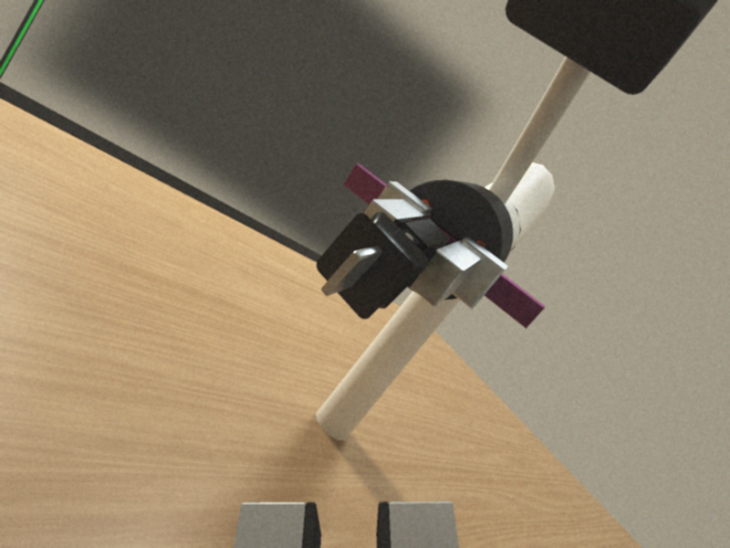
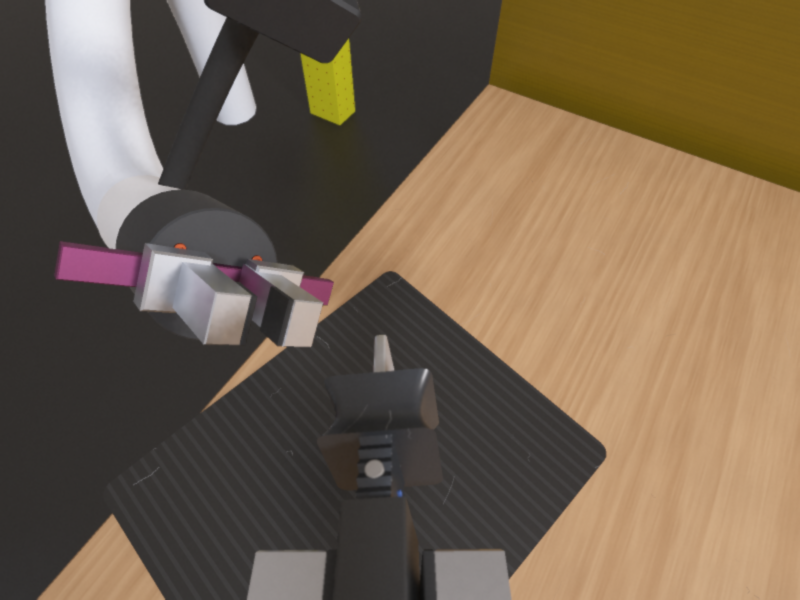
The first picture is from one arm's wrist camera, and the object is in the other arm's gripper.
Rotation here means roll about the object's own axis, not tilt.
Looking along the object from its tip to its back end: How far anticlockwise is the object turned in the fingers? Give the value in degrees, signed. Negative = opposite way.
-8
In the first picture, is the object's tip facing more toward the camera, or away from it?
Toward
